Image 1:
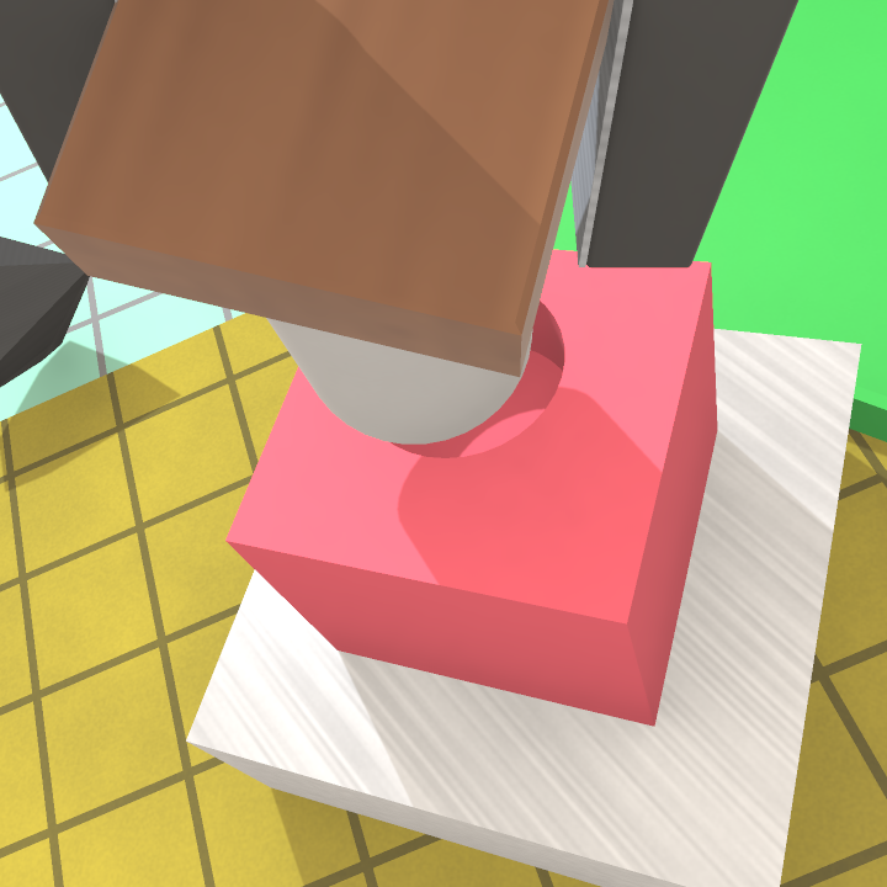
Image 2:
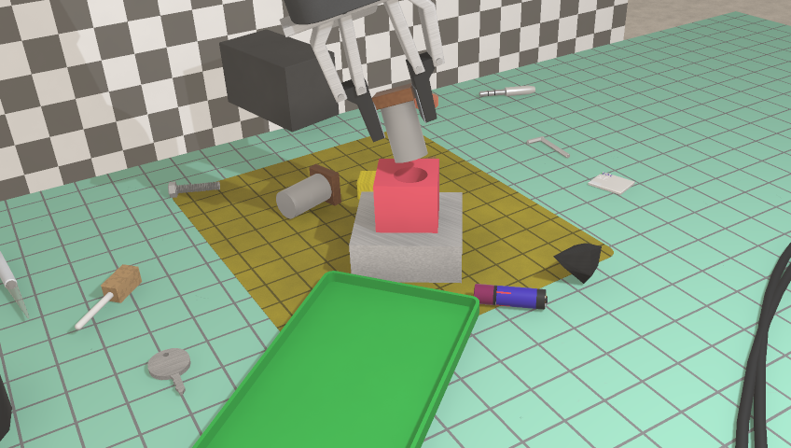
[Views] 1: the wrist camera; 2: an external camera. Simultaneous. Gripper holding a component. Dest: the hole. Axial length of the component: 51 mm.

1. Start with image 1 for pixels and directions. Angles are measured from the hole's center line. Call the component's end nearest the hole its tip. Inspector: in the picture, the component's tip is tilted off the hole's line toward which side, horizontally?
Left
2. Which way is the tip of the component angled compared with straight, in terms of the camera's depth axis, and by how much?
Away from the camera, 19.6°
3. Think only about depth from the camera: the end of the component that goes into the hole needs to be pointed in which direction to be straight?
Toward the camera
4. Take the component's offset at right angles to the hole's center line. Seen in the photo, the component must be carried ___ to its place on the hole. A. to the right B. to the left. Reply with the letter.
A
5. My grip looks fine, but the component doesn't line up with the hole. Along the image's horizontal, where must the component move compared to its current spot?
To the right of it.
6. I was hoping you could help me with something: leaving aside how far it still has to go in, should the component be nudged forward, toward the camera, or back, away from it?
back
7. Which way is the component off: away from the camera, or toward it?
toward
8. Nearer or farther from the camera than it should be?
nearer
